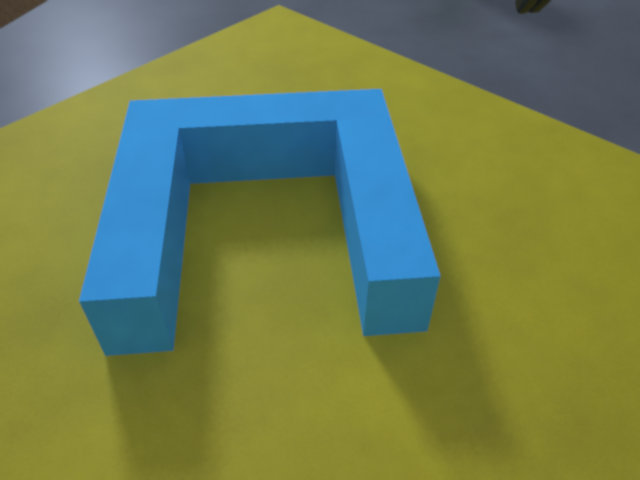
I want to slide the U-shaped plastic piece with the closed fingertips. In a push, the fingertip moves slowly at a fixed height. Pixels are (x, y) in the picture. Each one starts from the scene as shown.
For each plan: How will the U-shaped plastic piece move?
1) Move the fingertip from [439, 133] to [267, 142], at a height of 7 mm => It slides, and turns counterclockwise by about 20° (seen from above).
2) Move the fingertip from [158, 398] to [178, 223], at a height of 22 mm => It slides along with almost no turn.
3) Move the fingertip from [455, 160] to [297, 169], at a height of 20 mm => It slides along with almost no turn.
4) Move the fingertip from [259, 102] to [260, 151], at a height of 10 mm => It slides along with almost no turn.
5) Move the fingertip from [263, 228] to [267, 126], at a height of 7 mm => It slides along with almost no turn.
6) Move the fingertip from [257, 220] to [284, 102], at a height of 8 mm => It slides along with almost no turn.
